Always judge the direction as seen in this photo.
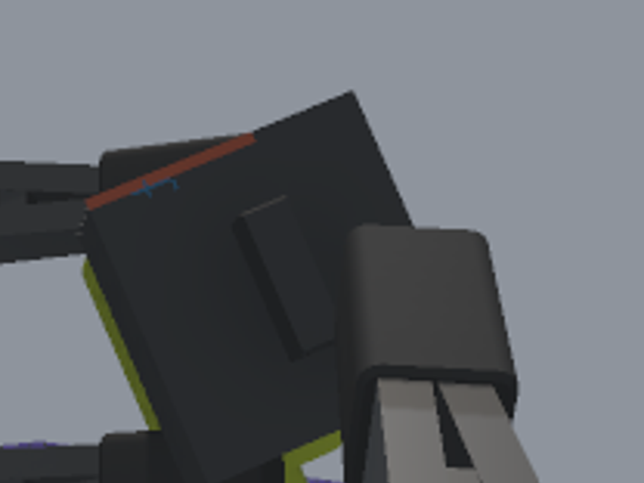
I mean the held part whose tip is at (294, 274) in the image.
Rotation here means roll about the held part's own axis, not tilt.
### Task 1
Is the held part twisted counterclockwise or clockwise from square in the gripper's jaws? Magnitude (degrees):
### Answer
Counterclockwise, 24°
